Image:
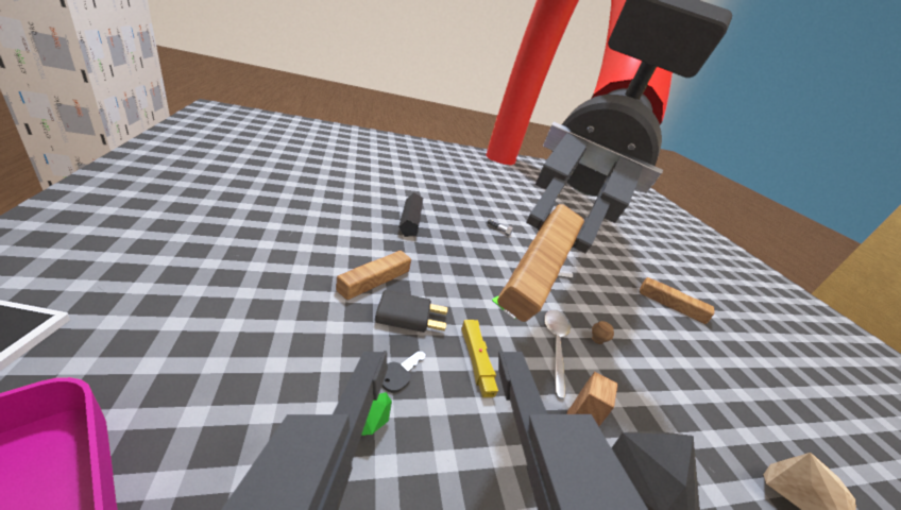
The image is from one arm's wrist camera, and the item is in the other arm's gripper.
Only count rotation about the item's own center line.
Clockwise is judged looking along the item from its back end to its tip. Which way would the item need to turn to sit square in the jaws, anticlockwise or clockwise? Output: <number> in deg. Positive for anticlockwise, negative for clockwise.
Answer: -11
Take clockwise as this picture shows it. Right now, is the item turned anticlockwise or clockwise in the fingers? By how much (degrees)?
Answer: clockwise, 11°
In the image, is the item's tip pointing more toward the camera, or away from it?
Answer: toward
